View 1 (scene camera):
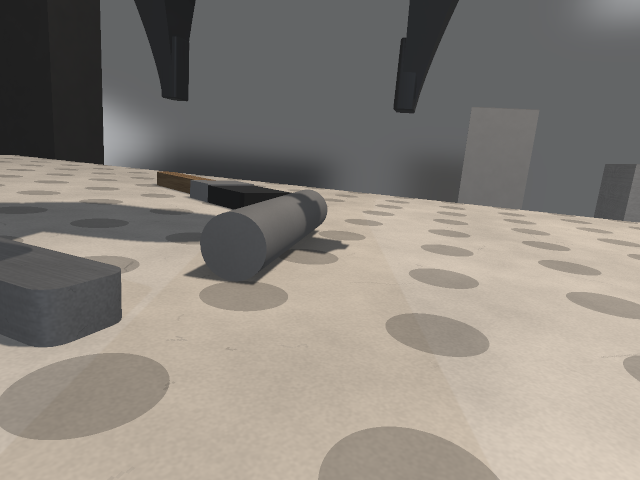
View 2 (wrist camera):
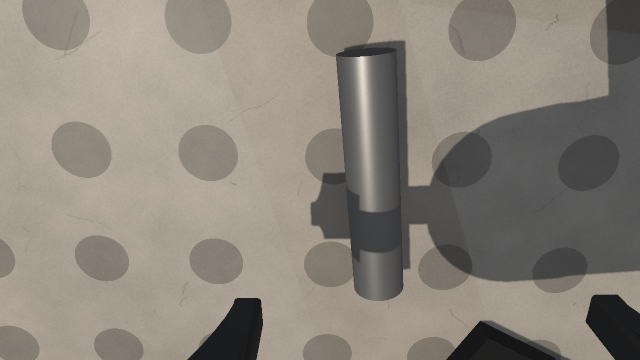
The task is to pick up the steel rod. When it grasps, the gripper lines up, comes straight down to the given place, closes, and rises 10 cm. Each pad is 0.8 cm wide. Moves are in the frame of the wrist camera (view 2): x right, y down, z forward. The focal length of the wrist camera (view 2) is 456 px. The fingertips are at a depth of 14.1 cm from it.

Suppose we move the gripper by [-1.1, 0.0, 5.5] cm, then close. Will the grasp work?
Yes
